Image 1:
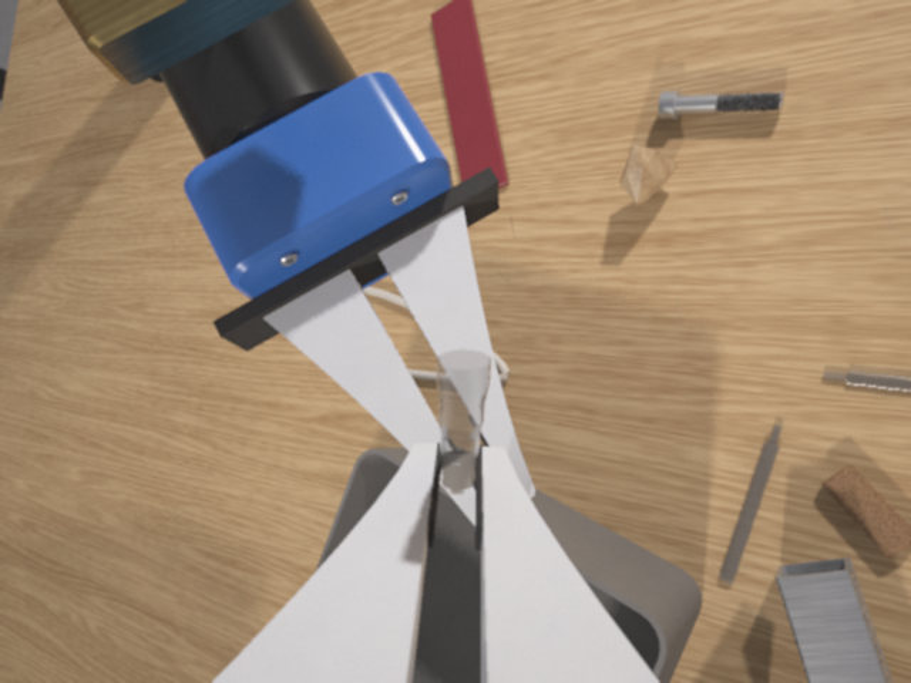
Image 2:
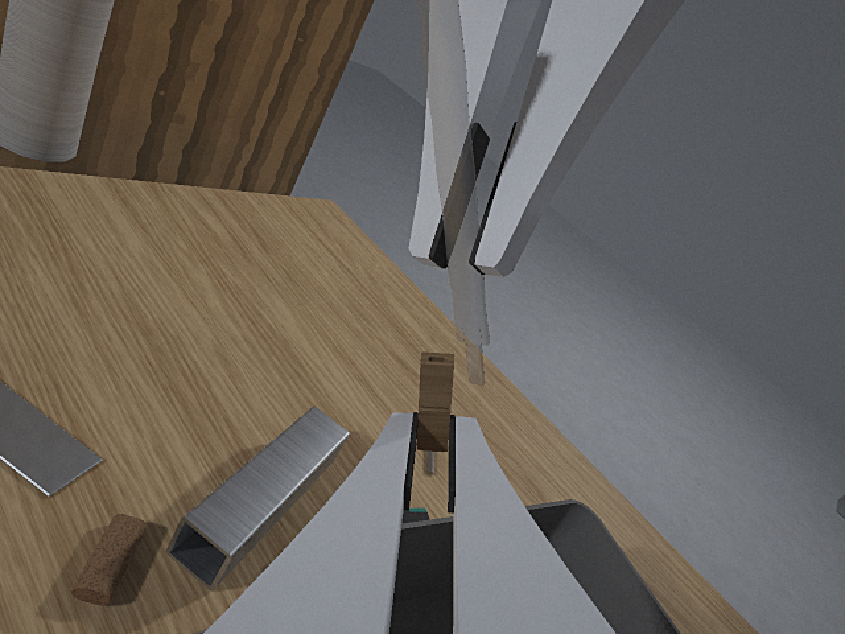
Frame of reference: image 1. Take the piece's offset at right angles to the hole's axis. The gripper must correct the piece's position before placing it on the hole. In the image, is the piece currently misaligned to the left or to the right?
To the left
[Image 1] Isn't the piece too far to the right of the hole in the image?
No
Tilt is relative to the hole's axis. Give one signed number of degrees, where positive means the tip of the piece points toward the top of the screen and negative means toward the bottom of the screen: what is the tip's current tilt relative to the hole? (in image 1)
-6
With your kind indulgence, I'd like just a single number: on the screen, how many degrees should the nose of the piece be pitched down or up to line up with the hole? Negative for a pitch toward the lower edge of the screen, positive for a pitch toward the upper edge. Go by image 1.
+6°
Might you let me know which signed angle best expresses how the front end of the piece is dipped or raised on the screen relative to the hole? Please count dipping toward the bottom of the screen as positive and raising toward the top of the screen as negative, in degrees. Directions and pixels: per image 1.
+6°
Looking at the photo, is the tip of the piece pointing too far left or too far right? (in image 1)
It's pointing too far left.
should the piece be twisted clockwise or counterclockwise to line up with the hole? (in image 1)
counterclockwise
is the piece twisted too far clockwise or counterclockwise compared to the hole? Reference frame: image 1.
clockwise
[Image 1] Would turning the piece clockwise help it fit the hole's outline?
No.
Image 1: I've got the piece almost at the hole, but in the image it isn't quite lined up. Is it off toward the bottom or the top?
top
